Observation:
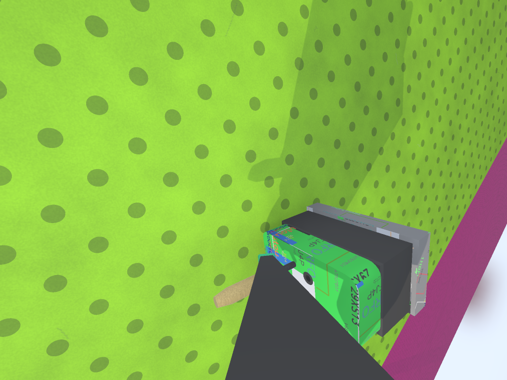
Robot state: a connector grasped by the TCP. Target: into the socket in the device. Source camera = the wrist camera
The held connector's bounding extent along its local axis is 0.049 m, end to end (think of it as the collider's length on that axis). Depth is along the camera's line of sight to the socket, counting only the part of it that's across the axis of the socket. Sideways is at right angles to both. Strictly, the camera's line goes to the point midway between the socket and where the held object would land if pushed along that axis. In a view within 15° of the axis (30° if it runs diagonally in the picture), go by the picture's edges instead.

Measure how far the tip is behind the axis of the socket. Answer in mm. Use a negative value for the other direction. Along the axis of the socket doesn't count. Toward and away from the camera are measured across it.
3.0
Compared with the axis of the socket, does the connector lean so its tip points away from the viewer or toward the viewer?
away
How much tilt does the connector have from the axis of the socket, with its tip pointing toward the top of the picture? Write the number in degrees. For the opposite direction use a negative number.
-1
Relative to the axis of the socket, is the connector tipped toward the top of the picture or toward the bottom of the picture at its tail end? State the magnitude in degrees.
1° up
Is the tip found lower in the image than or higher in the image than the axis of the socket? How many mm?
9.9 mm higher
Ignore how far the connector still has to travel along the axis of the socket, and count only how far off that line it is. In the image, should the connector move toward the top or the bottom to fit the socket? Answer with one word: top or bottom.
bottom
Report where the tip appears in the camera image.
x=294, y=263
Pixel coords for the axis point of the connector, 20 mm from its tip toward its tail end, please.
x=266, y=277
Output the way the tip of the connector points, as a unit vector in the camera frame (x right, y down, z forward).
[0.84, -0.20, 0.50]
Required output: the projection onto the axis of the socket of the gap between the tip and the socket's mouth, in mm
1.1
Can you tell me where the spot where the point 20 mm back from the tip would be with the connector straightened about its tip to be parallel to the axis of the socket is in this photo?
x=265, y=278
